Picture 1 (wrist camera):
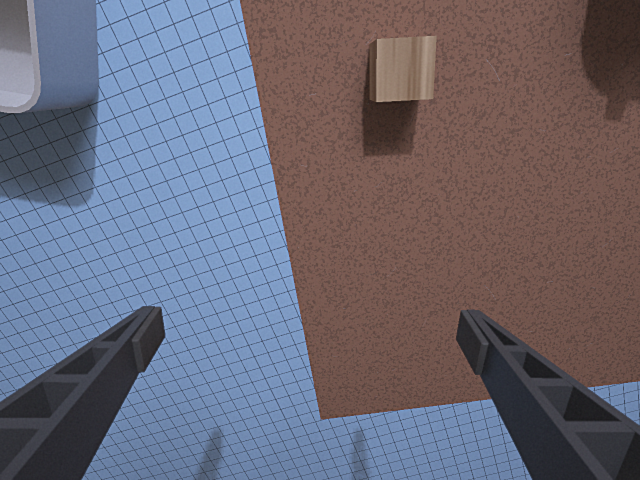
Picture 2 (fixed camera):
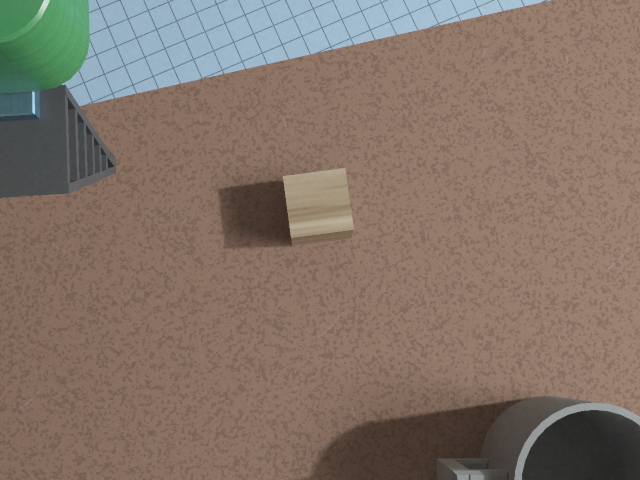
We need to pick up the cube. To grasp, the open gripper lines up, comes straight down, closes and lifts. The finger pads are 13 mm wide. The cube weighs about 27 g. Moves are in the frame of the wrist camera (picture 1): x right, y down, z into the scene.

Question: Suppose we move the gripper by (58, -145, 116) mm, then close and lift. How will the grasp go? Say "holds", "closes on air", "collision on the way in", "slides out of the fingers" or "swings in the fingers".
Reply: holds
